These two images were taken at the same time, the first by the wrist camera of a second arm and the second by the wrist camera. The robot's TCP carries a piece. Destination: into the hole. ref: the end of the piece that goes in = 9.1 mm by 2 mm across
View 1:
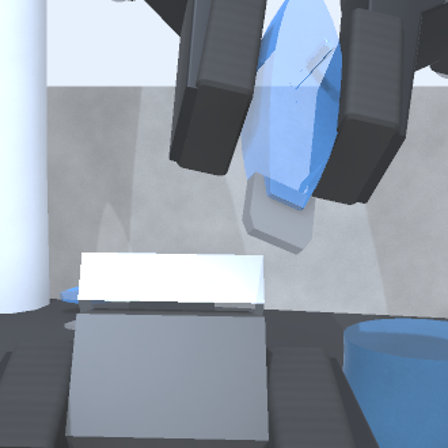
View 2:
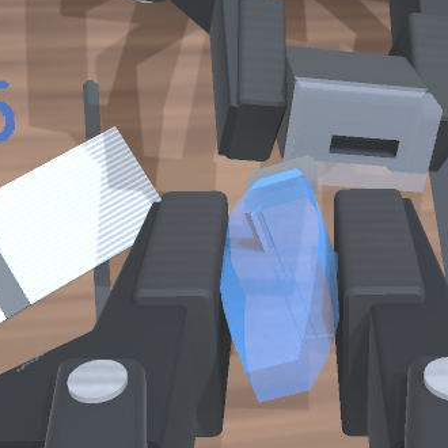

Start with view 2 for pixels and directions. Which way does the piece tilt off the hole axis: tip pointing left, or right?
Right

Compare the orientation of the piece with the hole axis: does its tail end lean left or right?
Left

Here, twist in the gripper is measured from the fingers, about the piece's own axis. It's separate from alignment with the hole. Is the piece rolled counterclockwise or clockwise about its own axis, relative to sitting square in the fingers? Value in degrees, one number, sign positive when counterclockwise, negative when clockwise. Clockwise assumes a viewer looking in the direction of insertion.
17

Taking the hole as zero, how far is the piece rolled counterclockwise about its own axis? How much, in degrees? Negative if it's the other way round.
26

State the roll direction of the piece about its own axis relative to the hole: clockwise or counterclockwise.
Counterclockwise

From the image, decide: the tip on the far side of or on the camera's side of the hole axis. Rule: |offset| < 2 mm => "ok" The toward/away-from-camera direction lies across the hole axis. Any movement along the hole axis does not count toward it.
Camera's side

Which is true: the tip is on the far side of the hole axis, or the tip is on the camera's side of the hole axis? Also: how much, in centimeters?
0.50 cm to the camera's side
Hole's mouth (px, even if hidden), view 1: [172, 285]
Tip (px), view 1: [275, 241]
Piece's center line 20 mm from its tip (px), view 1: [289, 121]
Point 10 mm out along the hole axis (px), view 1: [174, 217]
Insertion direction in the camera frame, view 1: [-0.03, 0.87, -0.49]
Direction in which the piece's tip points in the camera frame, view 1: [-0.15, 0.86, -0.48]
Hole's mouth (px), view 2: [364, 146]
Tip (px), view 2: [282, 168]
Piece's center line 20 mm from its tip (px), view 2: [281, 244]
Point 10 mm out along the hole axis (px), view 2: [379, 178]
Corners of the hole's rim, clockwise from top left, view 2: [332, 134], [399, 140], [395, 158], [328, 153]
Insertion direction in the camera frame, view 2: [-0.10, -0.47, 0.88]
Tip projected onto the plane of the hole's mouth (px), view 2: [276, 145]
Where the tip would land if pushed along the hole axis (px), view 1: [277, 290]

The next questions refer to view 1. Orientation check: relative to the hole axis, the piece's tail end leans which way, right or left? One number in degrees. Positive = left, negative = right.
-7

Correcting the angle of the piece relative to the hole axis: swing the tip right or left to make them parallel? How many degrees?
7° right

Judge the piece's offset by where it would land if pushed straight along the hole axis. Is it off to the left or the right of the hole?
right

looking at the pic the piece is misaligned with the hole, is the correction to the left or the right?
to the left
